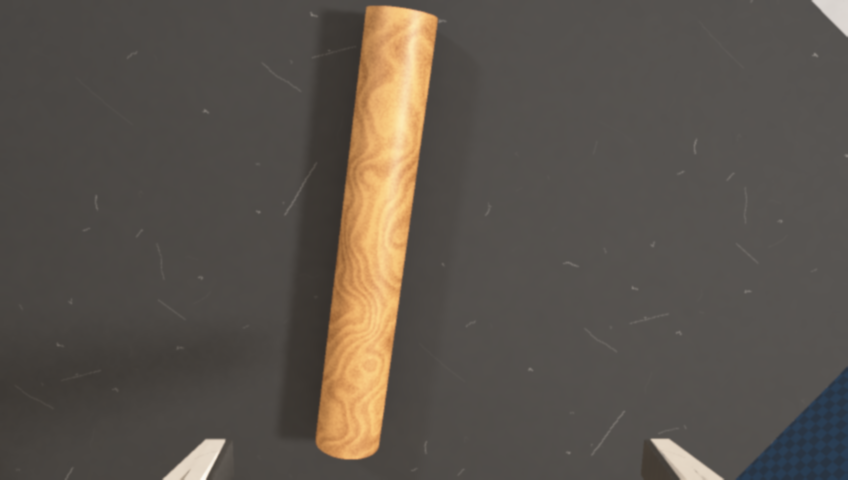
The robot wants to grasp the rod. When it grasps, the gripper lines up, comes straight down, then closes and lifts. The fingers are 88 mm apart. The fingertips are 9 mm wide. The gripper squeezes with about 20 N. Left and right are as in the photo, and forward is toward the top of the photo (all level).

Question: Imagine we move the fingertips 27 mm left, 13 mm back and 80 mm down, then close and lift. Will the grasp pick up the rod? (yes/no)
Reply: no

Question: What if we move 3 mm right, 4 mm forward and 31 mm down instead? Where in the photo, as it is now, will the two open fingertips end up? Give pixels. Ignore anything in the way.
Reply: (273, 379) and (609, 380)
